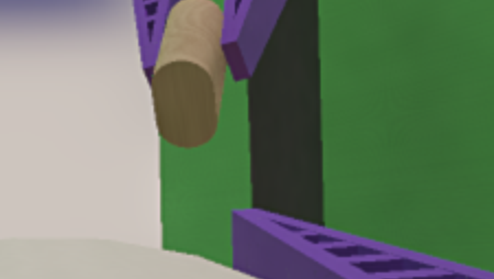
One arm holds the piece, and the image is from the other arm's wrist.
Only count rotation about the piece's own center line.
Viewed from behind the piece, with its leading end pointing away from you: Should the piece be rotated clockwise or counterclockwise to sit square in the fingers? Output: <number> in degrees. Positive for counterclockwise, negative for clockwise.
-14
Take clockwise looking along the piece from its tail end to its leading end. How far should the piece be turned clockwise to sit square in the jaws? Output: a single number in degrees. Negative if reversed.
14
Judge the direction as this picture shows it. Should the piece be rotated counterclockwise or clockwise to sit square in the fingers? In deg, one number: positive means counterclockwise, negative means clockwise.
14
